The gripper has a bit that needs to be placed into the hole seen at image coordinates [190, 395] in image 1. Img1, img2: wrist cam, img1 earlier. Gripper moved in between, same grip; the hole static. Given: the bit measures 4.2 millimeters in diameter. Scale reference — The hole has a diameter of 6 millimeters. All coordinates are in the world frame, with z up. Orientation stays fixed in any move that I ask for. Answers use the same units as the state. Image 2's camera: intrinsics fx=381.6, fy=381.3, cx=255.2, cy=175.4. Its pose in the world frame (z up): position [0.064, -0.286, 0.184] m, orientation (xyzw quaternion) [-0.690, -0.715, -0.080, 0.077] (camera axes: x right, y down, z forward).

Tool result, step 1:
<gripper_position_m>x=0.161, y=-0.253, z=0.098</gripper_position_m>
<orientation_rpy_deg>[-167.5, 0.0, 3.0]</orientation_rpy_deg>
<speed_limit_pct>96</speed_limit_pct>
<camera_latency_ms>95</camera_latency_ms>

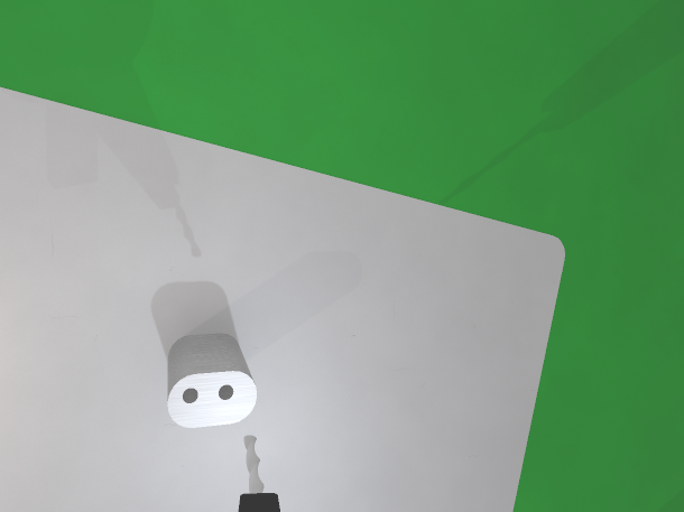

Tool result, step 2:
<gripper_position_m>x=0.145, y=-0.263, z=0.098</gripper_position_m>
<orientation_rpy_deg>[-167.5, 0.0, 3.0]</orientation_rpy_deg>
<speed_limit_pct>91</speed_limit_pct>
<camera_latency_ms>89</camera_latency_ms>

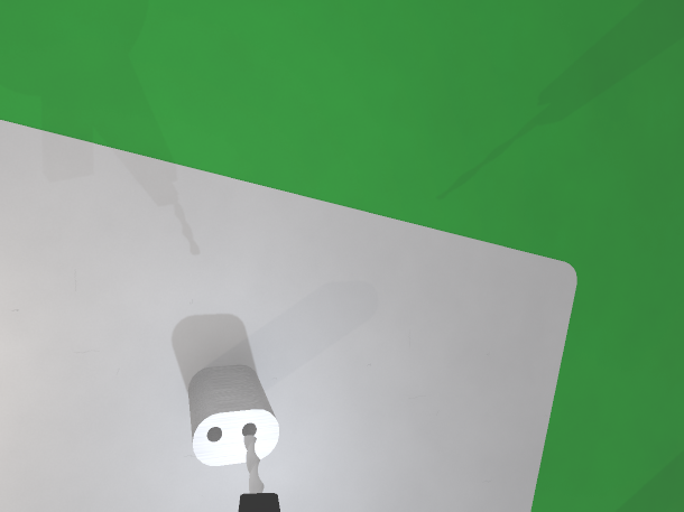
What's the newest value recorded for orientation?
[-167.5, 0.0, 3.0]
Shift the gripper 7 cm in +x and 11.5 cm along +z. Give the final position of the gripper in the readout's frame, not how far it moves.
x=0.215, y=-0.263, z=0.213
